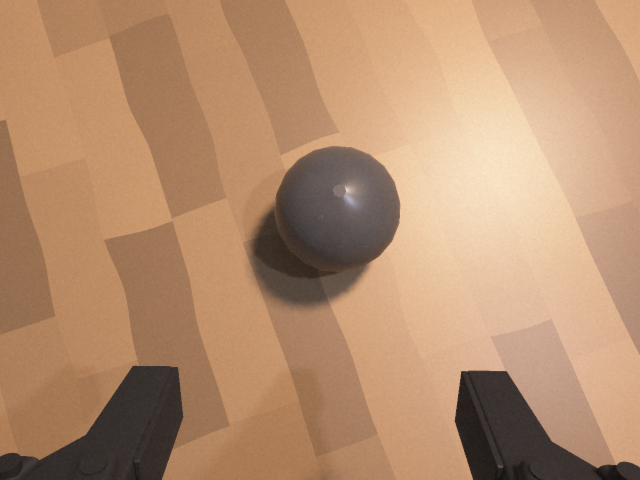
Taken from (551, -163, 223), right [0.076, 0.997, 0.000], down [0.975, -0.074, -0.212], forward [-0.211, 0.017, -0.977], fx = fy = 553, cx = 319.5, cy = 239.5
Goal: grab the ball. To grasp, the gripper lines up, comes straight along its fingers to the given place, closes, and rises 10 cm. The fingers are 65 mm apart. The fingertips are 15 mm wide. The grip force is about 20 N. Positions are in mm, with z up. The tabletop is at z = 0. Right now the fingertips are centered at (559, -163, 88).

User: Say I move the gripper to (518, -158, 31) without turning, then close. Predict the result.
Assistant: A finger catches its edge, and pushes it aside.

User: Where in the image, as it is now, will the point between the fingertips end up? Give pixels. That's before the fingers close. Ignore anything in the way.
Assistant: (324, 264)
